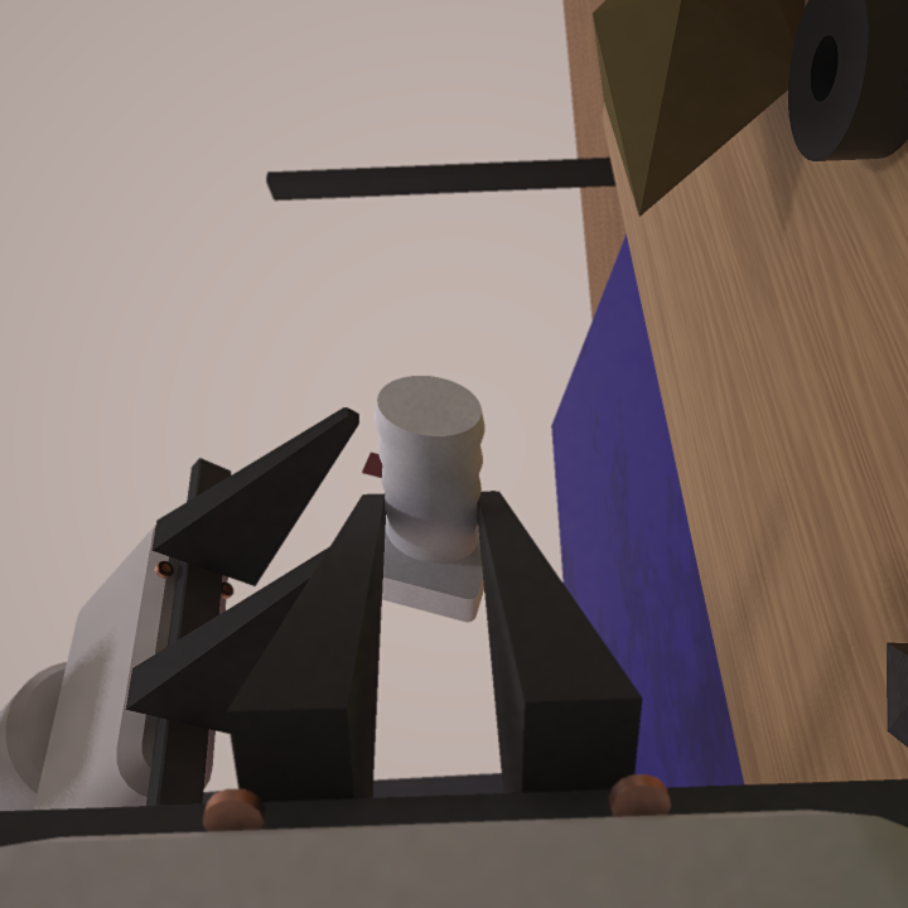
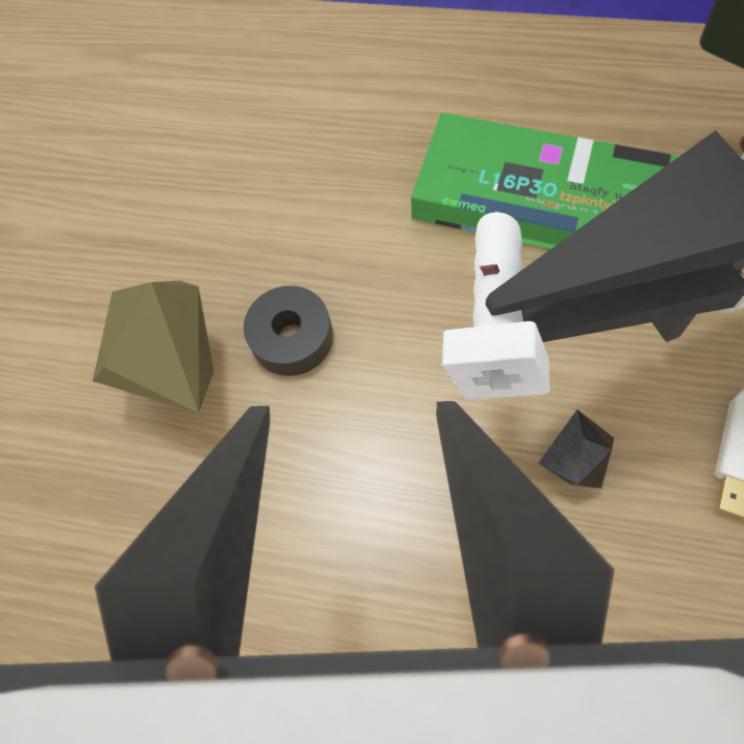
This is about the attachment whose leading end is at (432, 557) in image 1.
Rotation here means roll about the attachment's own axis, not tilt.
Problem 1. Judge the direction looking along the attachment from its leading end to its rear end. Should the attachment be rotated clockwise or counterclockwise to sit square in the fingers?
clockwise
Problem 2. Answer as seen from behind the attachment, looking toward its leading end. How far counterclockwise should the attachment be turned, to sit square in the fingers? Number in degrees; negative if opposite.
+18
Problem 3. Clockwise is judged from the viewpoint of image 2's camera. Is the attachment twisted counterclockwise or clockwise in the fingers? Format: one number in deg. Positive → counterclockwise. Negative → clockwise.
+18
